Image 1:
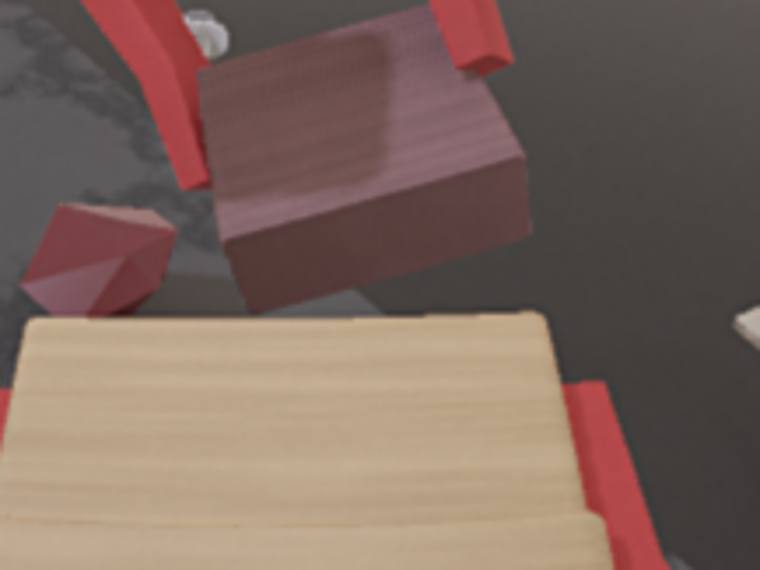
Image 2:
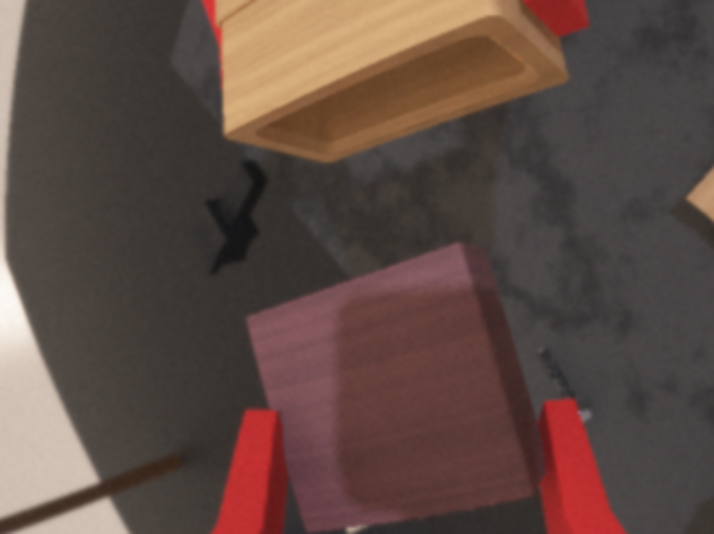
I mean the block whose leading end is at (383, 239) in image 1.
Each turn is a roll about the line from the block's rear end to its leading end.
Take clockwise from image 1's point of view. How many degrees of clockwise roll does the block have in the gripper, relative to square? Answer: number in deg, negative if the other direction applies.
+22

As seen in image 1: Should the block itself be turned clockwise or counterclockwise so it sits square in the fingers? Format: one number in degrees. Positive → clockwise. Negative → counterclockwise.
-22

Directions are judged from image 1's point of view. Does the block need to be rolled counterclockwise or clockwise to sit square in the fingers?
Counterclockwise

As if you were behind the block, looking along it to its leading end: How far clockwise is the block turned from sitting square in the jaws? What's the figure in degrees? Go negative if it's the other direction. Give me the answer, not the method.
-22
